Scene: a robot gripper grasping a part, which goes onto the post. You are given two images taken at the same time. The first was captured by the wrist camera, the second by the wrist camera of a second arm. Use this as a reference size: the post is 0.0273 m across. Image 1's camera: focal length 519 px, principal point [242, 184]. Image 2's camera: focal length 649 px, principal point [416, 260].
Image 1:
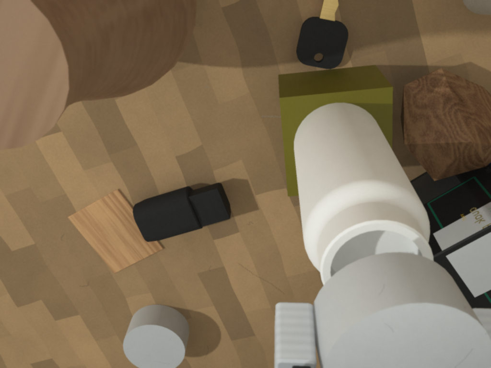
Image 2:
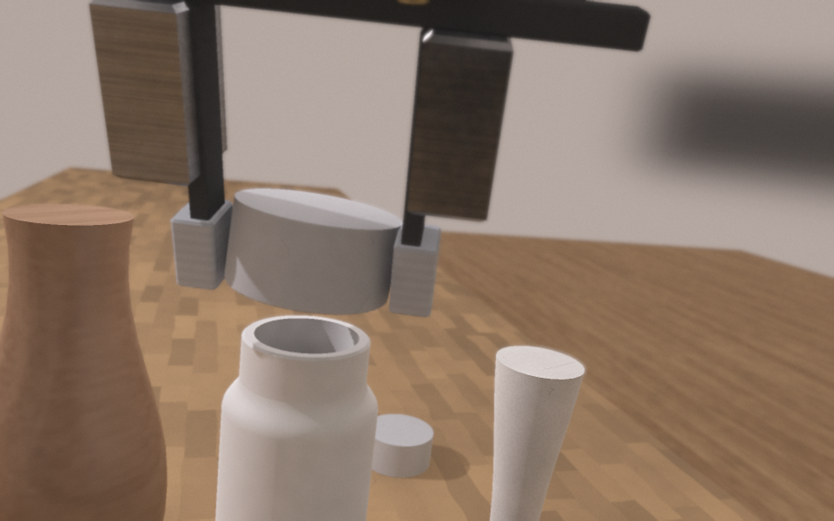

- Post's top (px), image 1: [376, 269]
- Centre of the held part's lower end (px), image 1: [384, 312]
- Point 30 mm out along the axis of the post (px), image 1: [405, 361]
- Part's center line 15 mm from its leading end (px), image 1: [404, 363]
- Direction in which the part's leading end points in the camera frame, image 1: [-0.03, -0.45, 0.89]
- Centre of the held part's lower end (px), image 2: [308, 286]
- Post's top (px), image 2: [307, 334]
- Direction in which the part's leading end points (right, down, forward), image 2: [-0.19, 0.95, 0.23]
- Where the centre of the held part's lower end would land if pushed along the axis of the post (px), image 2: [303, 339]
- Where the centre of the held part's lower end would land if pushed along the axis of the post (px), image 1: [375, 281]
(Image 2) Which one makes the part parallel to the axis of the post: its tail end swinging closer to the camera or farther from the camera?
Farther
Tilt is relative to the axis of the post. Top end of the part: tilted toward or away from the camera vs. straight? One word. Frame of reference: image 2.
toward
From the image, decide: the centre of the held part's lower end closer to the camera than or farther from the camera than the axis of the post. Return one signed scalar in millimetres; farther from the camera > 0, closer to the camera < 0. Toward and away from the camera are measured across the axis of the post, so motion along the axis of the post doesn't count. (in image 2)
-3
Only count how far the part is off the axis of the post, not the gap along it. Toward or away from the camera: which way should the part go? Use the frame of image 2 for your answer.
Away from the camera
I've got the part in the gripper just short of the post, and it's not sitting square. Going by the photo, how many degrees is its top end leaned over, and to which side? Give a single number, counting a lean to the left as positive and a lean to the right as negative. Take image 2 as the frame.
-4°
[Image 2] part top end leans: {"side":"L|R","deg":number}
{"side":"R","deg":4}
